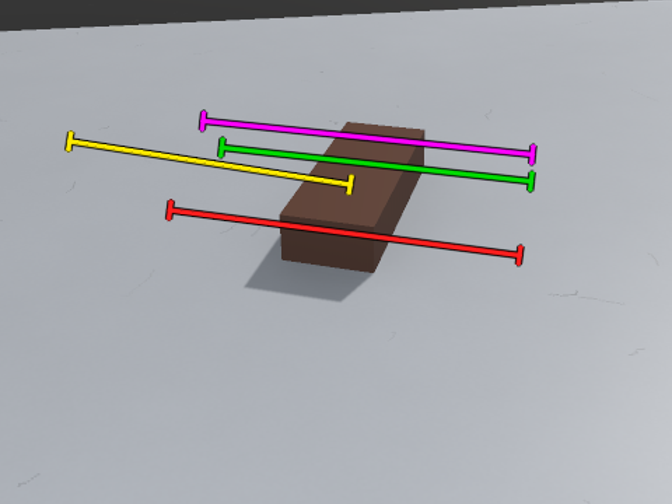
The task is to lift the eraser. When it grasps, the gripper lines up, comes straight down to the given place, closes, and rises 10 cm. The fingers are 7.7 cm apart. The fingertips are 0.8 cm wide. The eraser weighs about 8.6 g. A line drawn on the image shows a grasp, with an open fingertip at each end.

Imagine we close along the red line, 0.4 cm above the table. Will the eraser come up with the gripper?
Yes
